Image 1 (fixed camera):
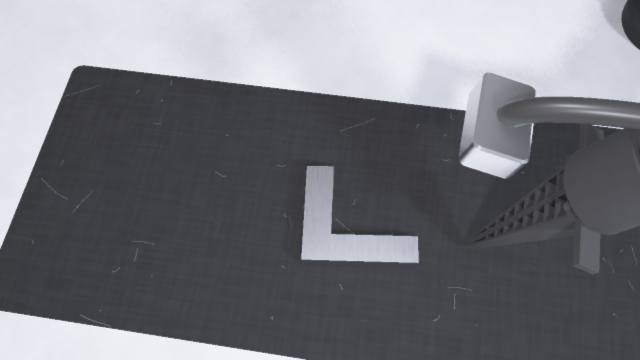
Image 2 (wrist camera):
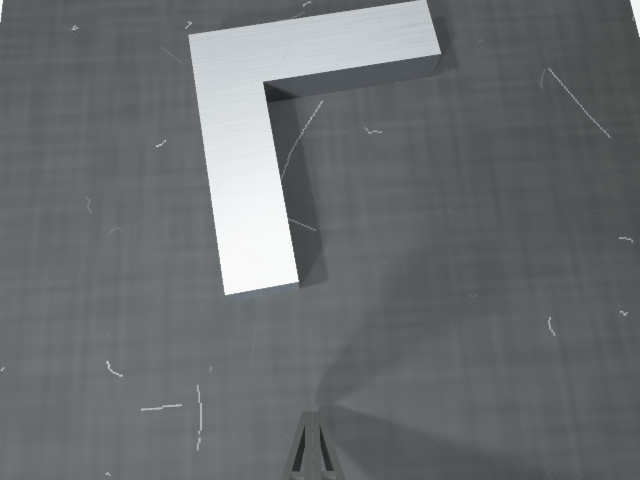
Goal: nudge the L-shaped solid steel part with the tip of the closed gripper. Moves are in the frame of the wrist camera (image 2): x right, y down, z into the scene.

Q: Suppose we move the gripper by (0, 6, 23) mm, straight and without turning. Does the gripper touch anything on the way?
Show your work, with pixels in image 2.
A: Path of the gripper's tip: (312, 419) to (312, 413)
Height above the table: 6 mm to -18 mm
After 6 mm, a finger hits the table at (311, 425).
Answer: Yes
